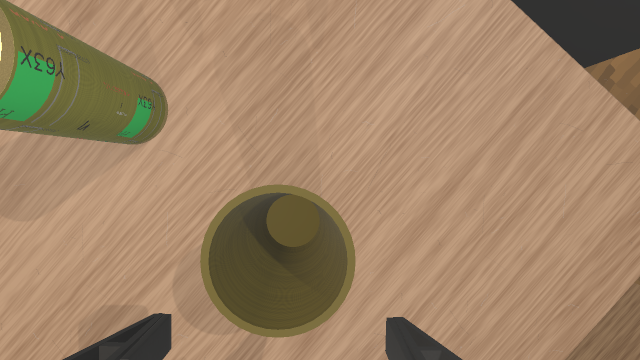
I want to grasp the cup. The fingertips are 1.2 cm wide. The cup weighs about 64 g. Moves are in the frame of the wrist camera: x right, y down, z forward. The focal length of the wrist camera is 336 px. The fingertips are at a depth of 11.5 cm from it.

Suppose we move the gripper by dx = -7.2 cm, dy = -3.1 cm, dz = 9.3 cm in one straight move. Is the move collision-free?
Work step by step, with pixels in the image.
Path of the gripper's tip: [279, 332] to [182, 213]
Height above the table: 14.1 cm to 4.5 cm
After 10.7 cm, a finger hits the cup at [252, 213].
Answer: No

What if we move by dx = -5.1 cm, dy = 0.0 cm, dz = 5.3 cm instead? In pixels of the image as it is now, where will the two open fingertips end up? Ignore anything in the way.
[117, 283] and [264, 285]

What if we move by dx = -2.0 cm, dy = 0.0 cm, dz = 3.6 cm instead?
[163, 294] and [326, 297]

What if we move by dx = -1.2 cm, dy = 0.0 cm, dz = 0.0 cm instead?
[137, 330] and [351, 334]
